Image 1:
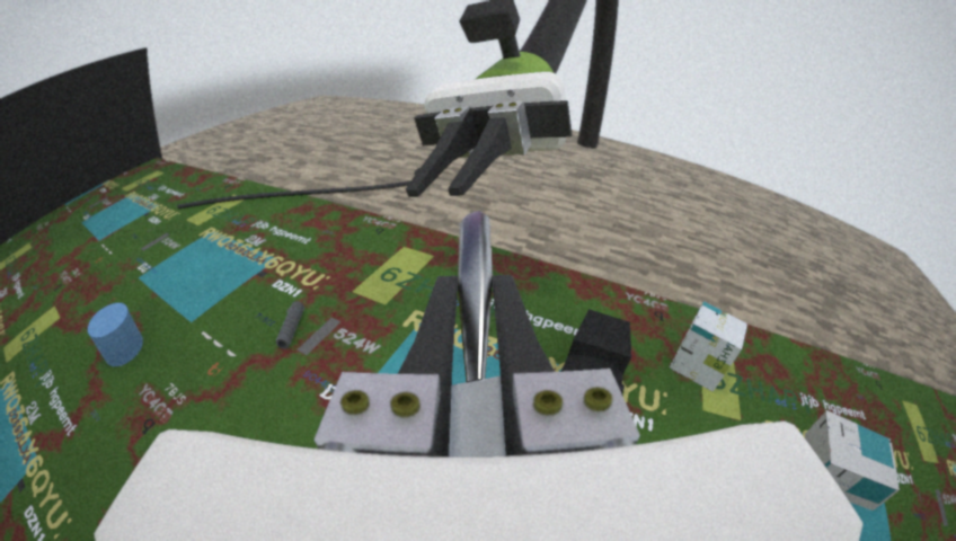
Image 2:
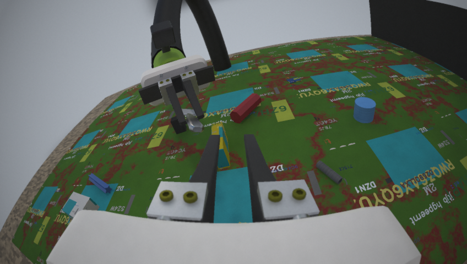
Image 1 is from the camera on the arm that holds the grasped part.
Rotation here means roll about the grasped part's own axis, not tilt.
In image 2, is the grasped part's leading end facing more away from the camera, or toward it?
Toward
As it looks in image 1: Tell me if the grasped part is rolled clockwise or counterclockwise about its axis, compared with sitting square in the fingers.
Counterclockwise
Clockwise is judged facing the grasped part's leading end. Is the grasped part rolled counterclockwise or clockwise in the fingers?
Clockwise
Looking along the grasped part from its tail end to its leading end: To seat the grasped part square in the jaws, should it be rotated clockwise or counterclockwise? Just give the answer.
Clockwise
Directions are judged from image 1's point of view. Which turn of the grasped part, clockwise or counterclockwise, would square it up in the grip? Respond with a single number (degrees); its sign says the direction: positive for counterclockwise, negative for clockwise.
-23.1
